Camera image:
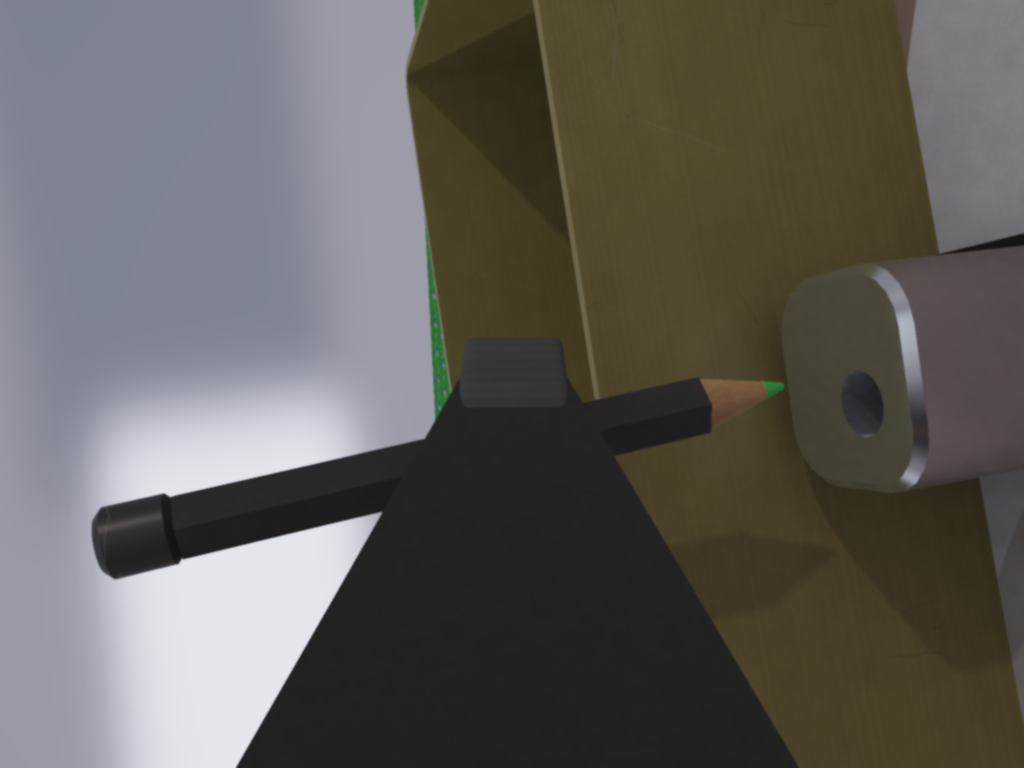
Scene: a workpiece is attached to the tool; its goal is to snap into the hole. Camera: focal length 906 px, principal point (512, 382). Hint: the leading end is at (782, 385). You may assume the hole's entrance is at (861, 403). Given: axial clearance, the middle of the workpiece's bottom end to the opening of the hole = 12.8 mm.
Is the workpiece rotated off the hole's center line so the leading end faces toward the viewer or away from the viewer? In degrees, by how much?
toward, 3°

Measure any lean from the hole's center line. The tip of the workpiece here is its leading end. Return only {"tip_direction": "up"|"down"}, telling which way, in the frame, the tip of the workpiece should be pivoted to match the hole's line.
{"tip_direction": "down"}

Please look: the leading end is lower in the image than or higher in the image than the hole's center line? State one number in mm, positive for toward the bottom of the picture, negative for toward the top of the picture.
-4.3

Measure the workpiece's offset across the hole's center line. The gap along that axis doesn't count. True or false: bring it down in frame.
True

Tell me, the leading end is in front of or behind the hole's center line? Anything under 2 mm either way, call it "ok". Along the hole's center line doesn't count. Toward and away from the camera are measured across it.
ok

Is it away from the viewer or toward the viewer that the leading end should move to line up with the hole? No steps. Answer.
away
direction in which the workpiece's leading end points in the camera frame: [0.96, -0.21, 0.21]
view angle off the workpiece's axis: 62°
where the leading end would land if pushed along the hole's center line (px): (859, 374)
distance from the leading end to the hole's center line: 4.3 mm
